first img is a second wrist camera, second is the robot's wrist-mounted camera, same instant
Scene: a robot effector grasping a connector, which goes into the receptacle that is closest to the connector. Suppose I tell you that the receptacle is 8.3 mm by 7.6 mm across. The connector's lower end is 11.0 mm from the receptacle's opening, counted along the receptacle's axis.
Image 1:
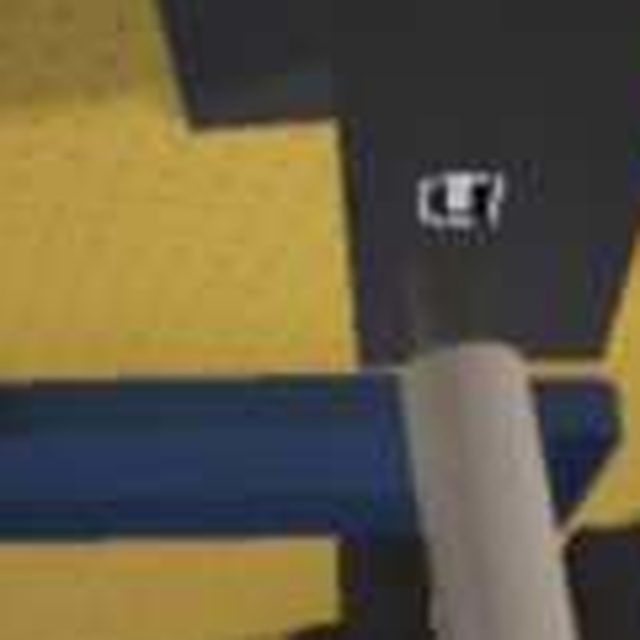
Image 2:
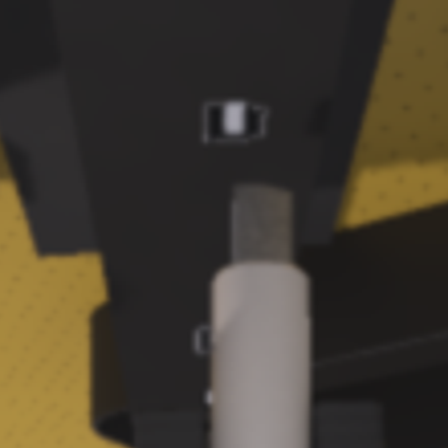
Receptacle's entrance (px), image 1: (459, 200)
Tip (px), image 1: (442, 271)
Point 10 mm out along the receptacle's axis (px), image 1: (466, 276)
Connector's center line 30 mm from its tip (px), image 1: (490, 541)
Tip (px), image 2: (260, 199)
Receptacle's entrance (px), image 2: (235, 122)
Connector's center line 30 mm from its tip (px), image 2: (260, 415)
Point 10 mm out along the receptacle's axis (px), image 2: (241, 183)
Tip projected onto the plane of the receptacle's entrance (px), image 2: (253, 134)
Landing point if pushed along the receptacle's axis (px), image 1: (435, 185)

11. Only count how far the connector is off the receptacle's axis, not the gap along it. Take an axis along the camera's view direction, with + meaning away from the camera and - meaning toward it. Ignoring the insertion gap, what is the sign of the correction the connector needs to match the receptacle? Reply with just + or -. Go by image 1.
+

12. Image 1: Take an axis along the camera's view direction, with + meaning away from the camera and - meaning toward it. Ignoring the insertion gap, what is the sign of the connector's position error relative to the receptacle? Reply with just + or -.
-

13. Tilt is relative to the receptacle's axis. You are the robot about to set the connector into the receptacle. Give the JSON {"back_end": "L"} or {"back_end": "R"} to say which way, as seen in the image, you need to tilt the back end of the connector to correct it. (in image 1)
{"back_end": "L"}

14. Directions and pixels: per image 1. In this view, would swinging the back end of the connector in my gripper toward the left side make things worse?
No

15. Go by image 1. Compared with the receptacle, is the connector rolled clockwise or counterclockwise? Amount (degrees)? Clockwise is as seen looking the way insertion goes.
Can't tell exactly from this view: probably between 17° clockwise and 11° counterclockwise. I'd look again from closer, or from another side.

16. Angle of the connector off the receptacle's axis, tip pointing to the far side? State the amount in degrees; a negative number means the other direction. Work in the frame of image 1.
2

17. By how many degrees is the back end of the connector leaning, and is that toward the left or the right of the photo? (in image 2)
5°, toward the left.

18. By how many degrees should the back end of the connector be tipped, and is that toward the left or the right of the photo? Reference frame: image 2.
5°, toward the right.
